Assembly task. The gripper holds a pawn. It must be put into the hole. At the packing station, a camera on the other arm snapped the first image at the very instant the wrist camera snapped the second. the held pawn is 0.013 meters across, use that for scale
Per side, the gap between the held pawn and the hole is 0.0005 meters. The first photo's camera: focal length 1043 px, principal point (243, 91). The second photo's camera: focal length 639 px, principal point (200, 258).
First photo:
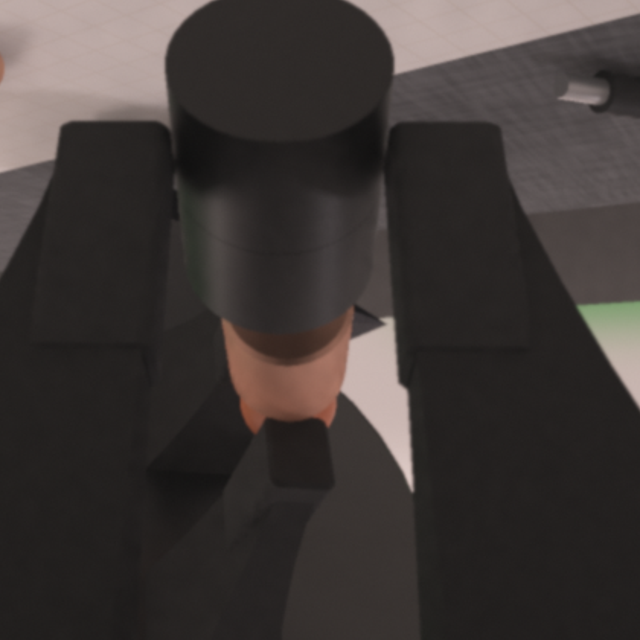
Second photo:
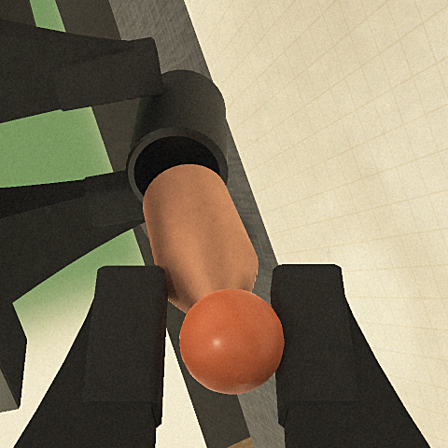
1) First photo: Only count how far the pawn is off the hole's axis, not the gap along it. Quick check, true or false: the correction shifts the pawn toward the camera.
True

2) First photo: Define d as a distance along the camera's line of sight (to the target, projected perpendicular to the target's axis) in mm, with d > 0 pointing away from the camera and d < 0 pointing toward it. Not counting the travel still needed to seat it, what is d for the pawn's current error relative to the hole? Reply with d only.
2

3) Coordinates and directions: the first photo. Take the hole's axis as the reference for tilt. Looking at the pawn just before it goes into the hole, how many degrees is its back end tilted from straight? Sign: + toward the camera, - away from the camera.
-12°

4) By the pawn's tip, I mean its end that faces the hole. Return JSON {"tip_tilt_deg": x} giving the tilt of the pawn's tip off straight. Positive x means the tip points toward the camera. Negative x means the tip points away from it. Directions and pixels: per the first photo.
{"tip_tilt_deg": 12}

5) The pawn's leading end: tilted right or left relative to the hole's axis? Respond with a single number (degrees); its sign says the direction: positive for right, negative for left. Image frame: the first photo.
-1
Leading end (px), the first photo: (286, 299)
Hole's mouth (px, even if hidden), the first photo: (278, 255)
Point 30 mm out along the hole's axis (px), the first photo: (278, 419)
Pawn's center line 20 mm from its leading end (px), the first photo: (287, 368)
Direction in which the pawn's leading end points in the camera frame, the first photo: [-0.04, -0.55, -0.83]
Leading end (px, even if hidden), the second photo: (185, 201)
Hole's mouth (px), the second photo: (176, 175)
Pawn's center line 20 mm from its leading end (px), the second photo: (211, 281)
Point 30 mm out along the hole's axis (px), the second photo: (166, 296)
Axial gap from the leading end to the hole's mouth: 10 mm
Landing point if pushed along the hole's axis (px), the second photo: (187, 169)
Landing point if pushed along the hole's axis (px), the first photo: (287, 238)

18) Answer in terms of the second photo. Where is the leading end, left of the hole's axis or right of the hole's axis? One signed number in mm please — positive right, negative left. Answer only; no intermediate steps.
2
